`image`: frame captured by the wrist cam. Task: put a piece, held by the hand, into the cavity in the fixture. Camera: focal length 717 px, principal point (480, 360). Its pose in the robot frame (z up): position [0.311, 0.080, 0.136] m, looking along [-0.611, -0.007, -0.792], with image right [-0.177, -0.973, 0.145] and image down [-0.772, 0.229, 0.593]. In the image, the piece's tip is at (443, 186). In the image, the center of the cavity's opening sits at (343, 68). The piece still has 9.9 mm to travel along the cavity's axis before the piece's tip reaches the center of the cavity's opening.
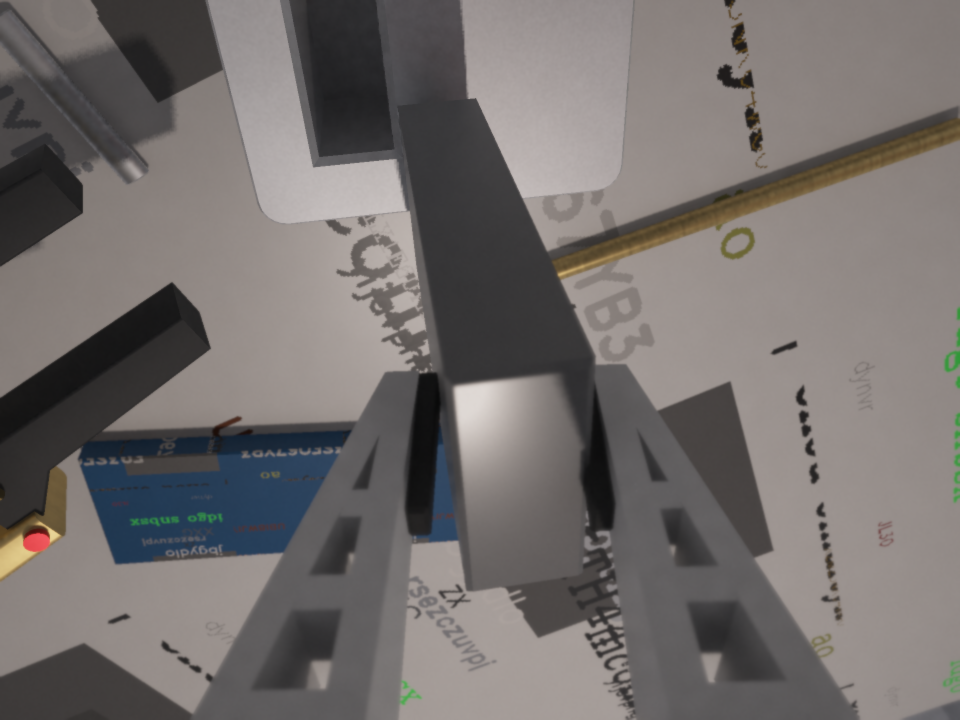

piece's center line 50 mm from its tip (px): (482, 332)
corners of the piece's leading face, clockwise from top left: (402, 108), (471, 101), (479, 253), (419, 260)
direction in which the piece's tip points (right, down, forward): [-0.15, -0.59, 0.79]
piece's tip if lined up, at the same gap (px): (342, 83)
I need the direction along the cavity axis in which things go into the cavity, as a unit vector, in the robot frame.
[0.00, 0.00, -1.00]
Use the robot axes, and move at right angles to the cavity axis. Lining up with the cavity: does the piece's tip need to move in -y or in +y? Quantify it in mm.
+y, 13.1 mm
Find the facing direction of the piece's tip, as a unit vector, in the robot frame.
[0.00, 0.00, -1.00]
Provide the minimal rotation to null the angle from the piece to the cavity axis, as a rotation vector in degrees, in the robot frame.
[0, 0, 0]
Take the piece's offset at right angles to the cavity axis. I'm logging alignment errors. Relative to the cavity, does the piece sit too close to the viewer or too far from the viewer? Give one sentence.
It sits too far from the viewer.
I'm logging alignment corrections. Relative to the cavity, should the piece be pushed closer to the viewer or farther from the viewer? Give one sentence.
It should be pushed closer to the viewer.
